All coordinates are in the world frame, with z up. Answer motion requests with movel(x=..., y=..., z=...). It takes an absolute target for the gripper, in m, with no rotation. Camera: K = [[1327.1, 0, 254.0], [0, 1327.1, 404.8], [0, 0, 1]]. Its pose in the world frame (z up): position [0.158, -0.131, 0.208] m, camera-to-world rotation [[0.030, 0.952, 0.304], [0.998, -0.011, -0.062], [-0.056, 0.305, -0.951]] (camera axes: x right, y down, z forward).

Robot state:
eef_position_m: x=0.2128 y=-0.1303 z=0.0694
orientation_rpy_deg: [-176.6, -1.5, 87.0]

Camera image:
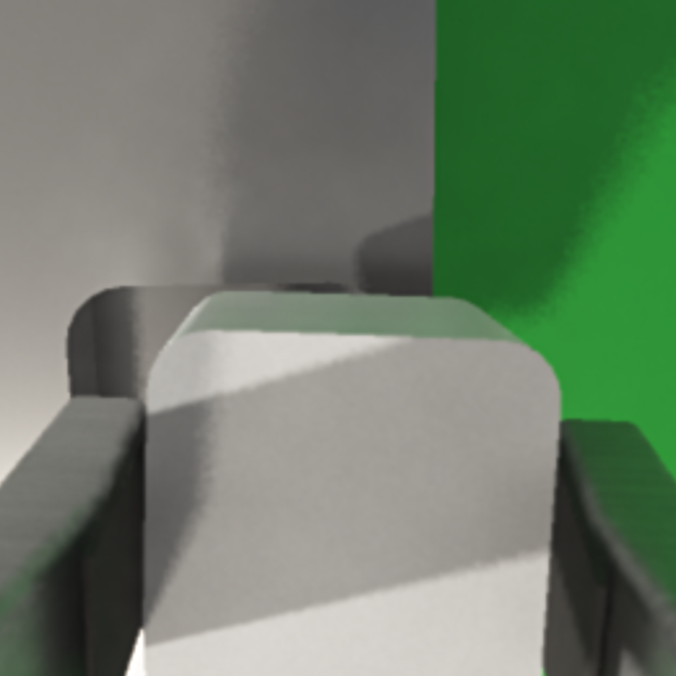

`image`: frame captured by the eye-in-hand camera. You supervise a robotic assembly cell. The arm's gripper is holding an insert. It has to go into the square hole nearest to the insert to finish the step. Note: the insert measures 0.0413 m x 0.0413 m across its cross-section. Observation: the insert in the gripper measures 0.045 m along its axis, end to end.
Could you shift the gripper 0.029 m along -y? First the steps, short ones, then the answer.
Now at x=0.2128 y=-0.1303 z=0.0694
Move by x=0.0000 y=-0.0290 z=0.0000
x: 0.2128 + 0.0000 = 0.2128
y: -0.1303 - 0.0290 = -0.1593
z: 0.0694 + 0.0000 = 0.0694
Answer: movel(x=0.2128, y=-0.1593, z=0.0694)
